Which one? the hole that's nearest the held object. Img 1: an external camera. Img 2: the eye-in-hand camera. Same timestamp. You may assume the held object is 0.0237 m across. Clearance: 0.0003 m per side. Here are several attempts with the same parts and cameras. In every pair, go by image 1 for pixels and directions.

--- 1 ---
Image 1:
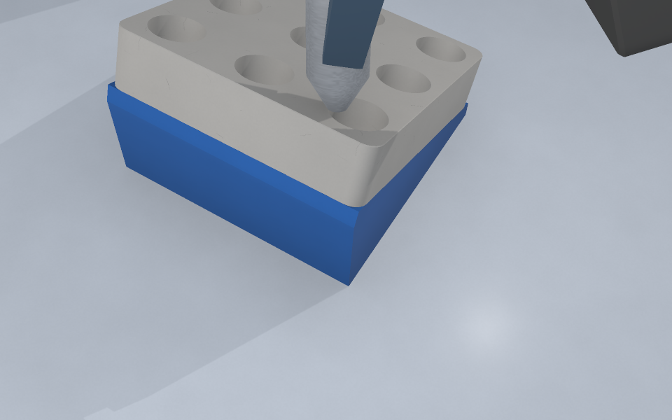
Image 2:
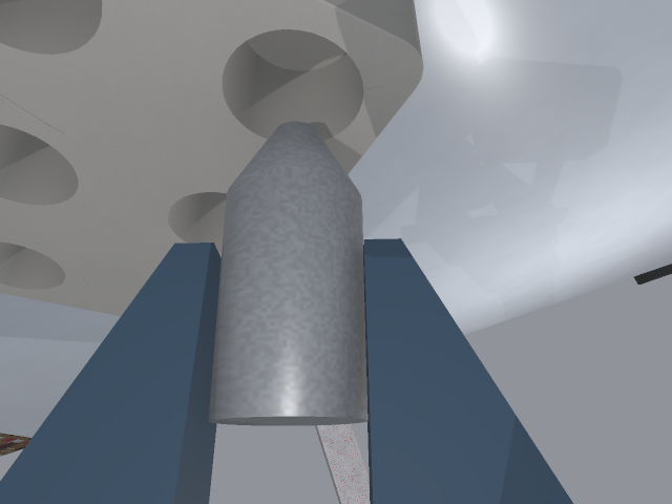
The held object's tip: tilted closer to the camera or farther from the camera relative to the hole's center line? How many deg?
Farther, 2°

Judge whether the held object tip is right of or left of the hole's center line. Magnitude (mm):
Left, 8.4 mm

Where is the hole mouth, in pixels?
[358, 113]

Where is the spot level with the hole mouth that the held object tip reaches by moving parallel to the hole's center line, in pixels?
[336, 109]

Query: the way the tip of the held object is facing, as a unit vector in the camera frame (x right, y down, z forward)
[-0.02, 0.80, 0.60]

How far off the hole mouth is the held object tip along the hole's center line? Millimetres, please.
1.0 mm

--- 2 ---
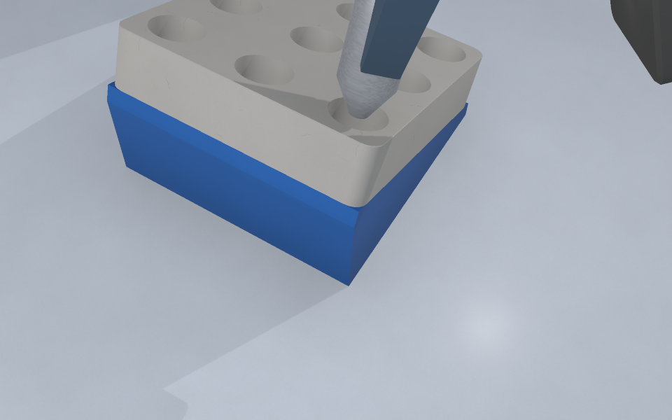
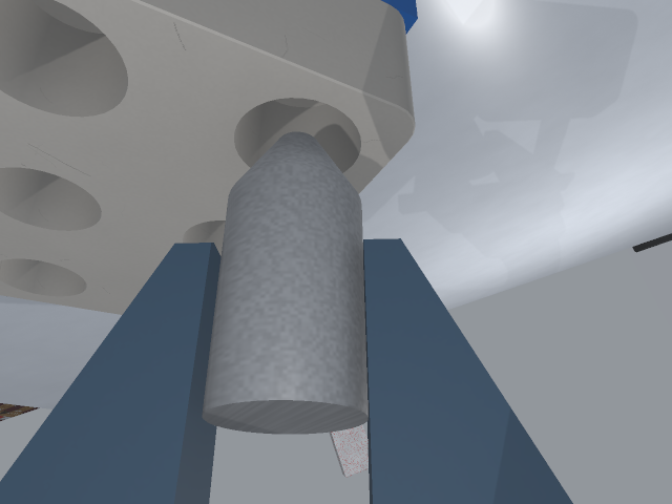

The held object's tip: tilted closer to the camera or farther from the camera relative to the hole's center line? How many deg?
0°

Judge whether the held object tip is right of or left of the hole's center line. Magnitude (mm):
0.0 mm

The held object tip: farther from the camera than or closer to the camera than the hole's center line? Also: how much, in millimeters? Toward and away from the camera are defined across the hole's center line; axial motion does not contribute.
0.0 mm

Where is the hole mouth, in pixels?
[358, 113]

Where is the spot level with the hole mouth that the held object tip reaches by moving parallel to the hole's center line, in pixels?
[358, 113]

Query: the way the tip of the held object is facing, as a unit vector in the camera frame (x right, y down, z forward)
[-0.22, 0.78, 0.58]

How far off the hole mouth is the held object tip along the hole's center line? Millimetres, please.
0.1 mm

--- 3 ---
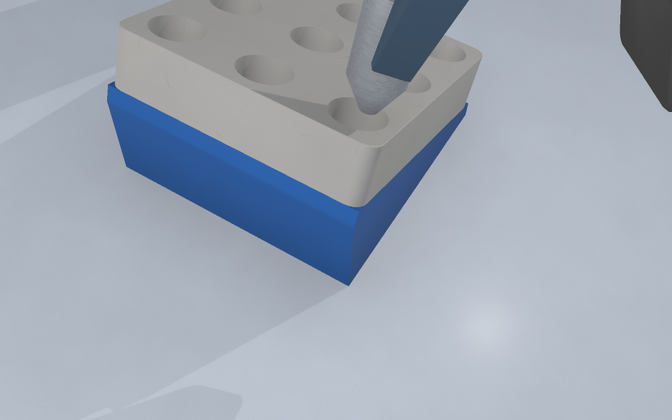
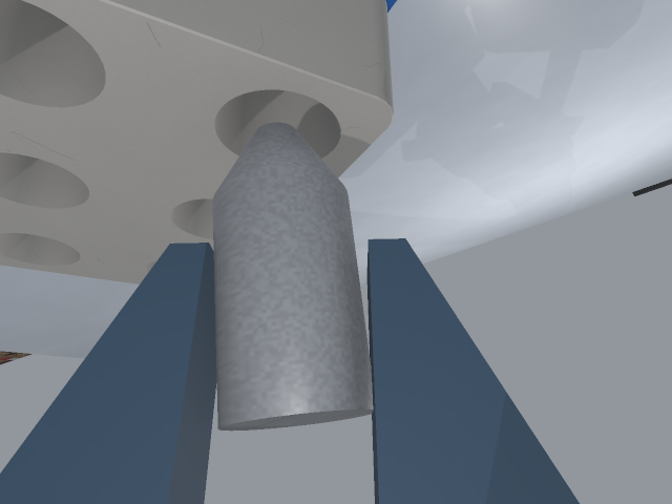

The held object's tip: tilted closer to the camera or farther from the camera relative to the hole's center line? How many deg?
Farther, 6°

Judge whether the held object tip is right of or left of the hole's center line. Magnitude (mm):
Right, 3.3 mm

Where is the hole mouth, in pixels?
[358, 113]

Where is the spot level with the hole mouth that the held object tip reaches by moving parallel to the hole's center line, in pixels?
[366, 115]

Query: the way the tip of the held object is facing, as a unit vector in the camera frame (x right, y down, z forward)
[-0.20, 0.72, 0.66]

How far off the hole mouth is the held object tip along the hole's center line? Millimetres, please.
3.1 mm

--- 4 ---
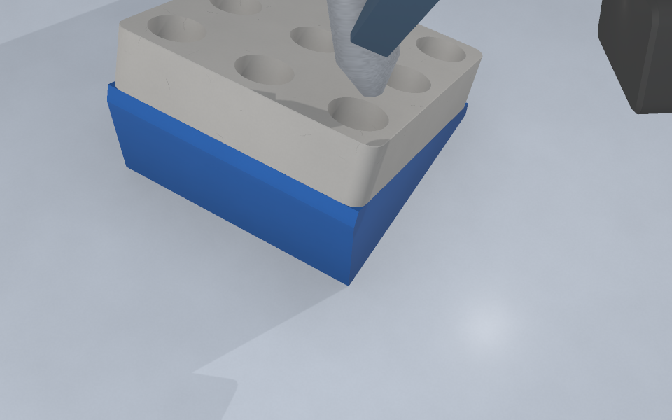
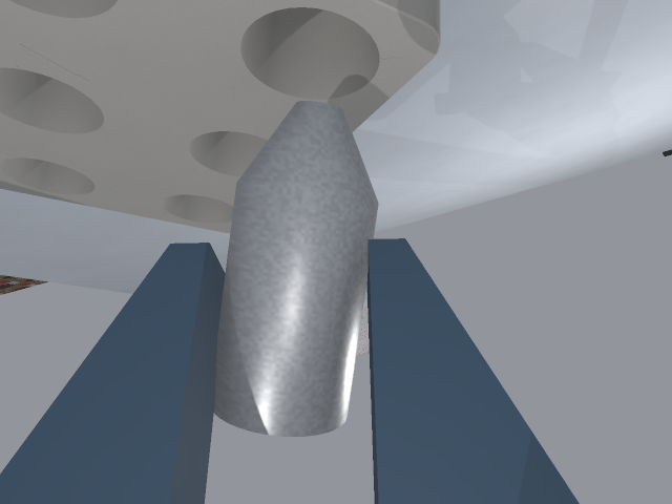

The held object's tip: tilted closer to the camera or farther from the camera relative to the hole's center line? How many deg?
Closer, 3°

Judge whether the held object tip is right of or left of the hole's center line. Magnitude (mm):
Right, 3.1 mm

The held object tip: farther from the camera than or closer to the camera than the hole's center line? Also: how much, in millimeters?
Closer, 2.1 mm

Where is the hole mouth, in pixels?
[358, 113]

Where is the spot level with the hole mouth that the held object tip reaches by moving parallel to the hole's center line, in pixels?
[365, 118]

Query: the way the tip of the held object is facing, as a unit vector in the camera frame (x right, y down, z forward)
[0.14, 0.85, 0.51]

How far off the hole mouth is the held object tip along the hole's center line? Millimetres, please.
11.3 mm

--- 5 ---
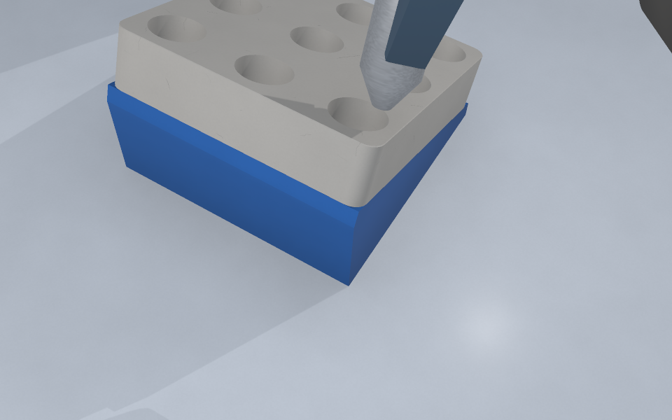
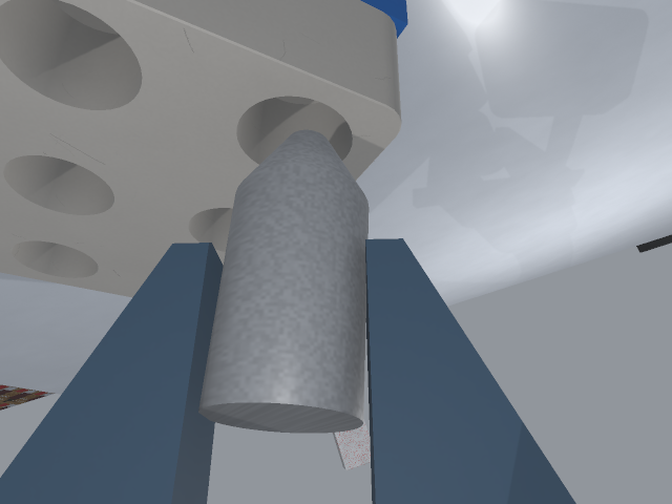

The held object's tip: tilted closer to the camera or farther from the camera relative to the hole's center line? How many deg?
Closer, 2°

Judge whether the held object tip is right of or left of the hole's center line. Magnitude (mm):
Right, 7.8 mm

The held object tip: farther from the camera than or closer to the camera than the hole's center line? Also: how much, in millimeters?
Closer, 2.4 mm

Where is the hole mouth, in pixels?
[358, 113]

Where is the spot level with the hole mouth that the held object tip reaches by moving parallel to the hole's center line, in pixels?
[376, 122]

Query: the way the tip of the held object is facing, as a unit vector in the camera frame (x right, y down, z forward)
[-0.21, 0.80, 0.56]

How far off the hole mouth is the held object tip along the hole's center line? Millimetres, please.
7.5 mm
